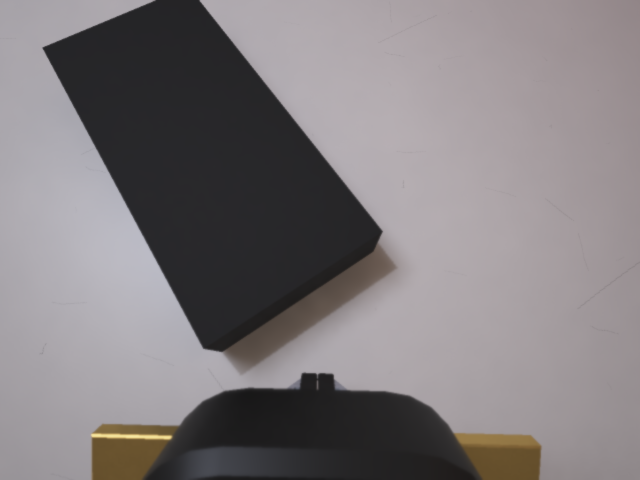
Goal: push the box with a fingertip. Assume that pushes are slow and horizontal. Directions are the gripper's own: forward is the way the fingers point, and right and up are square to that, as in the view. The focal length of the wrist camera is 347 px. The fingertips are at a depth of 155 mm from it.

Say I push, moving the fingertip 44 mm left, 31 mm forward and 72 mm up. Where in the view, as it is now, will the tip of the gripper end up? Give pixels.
[237, 221]

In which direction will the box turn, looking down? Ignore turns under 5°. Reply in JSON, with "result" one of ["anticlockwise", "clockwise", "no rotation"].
{"result": "no rotation"}
